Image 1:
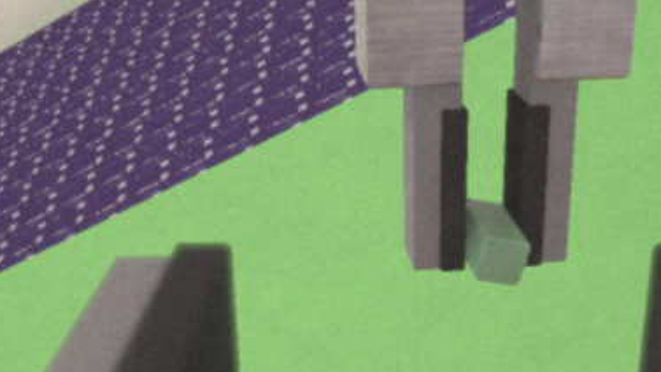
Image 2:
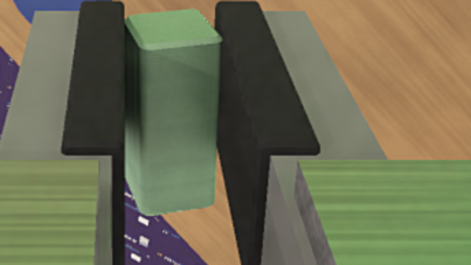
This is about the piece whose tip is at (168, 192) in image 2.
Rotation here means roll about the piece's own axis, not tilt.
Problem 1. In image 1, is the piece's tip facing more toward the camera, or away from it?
toward
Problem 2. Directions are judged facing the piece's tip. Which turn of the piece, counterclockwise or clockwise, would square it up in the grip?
counterclockwise
